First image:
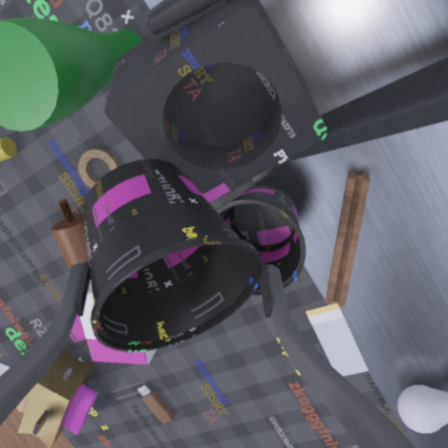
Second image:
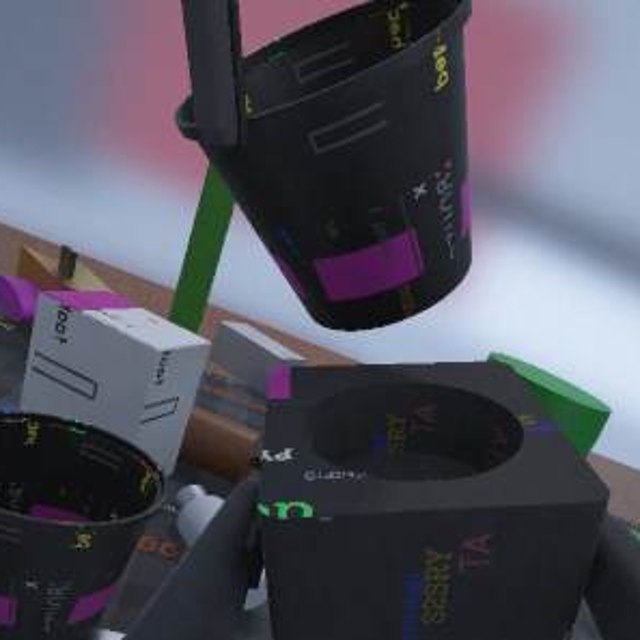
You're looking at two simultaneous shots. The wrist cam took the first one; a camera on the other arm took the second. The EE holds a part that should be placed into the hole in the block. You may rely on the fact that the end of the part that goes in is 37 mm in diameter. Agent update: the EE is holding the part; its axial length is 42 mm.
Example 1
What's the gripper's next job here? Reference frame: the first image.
Swing the part's back end 21 deg to the left and 10 deg toward the viewer, pivoting on its leading end. Move the part 29 mm to the right and 22 mm toward the viewer. Then slide it straight in.
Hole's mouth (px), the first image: [222, 120]
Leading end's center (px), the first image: [137, 201]
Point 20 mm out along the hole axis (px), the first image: [226, 152]
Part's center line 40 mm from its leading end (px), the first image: [179, 296]
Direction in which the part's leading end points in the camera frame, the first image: [-0.38, -0.72, 0.58]
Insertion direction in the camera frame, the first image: [-0.03, -0.65, 0.76]
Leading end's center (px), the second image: [386, 278]
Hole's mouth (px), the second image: [411, 424]
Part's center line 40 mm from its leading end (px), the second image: [319, 65]
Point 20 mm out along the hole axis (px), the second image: [417, 315]
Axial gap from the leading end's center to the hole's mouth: 17 mm
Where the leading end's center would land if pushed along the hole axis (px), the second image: [385, 356]
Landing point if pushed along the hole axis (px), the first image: [140, 172]
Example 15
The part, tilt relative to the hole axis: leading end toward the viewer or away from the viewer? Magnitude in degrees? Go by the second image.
Away, 15 deg
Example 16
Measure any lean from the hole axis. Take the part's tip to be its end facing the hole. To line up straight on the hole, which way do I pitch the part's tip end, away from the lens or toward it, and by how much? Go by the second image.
Toward the lens, 15°
